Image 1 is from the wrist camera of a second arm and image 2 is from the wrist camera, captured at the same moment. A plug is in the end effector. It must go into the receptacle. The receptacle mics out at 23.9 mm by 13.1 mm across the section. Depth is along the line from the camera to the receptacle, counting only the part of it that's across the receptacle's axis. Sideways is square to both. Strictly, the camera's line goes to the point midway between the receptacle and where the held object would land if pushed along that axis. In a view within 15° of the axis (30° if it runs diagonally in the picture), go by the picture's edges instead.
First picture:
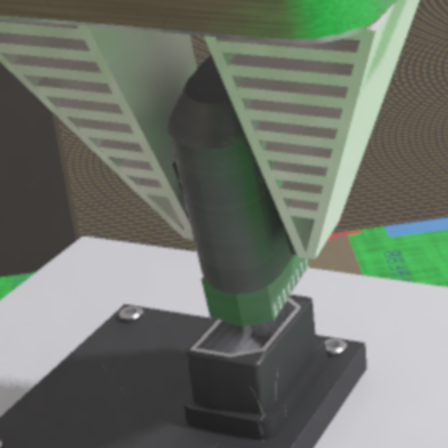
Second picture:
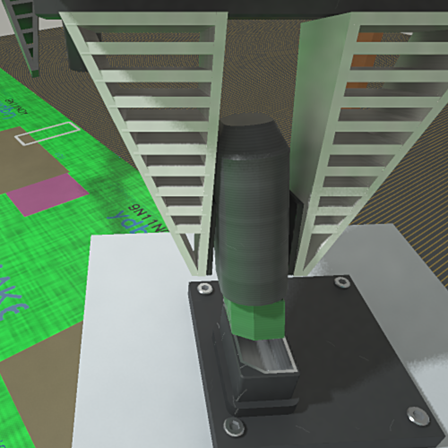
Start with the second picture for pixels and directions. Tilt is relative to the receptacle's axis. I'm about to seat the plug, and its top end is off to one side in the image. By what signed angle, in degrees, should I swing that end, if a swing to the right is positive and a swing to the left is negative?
11°
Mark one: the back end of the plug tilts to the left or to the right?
left
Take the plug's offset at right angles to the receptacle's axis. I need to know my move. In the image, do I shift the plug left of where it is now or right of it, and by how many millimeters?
Right of it, 3.6 mm
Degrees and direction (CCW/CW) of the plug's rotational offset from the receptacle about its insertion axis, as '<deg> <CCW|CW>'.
3 CW
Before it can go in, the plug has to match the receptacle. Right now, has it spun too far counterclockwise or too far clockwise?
clockwise
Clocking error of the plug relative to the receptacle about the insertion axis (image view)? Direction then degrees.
CW 3 deg
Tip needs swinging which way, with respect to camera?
Away from the camera.
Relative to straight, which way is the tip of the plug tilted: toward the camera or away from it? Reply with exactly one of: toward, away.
toward
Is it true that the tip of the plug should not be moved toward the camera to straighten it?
Yes
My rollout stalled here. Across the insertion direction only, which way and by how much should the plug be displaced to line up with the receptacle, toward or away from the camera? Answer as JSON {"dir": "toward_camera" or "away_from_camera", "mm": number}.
{"dir": "away_from_camera", "mm": 1.7}
